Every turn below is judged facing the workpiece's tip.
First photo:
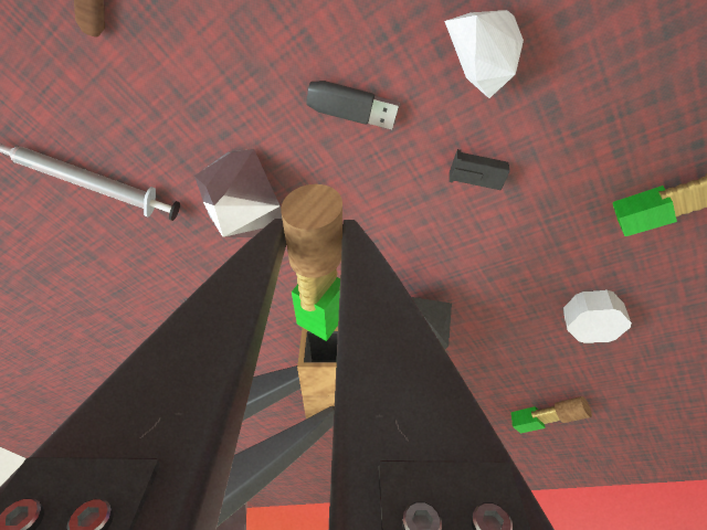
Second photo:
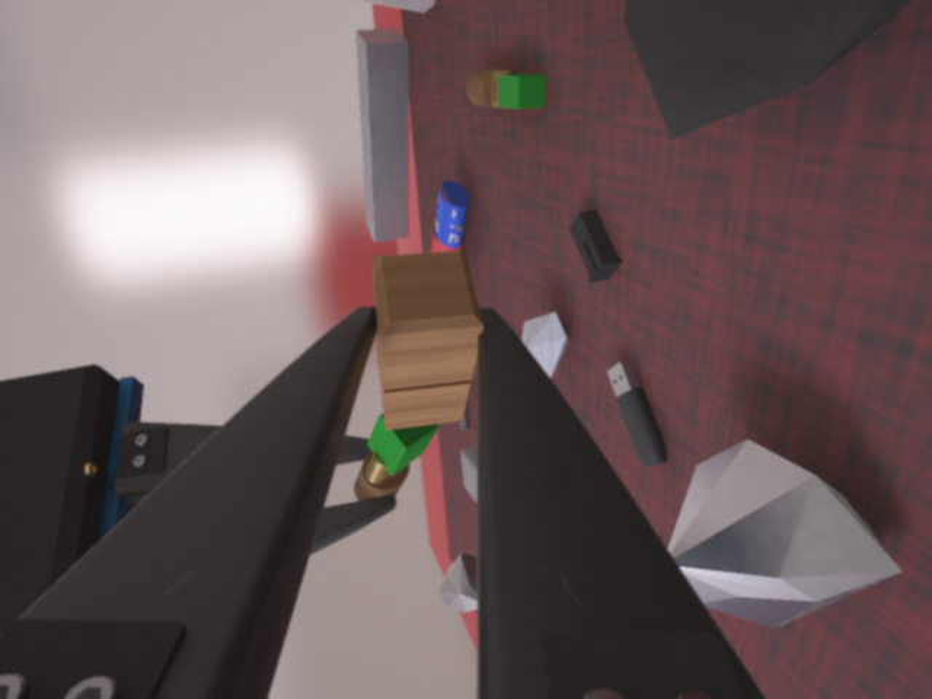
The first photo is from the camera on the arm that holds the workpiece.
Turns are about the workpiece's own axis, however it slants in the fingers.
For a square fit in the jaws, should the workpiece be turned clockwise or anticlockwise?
Clockwise
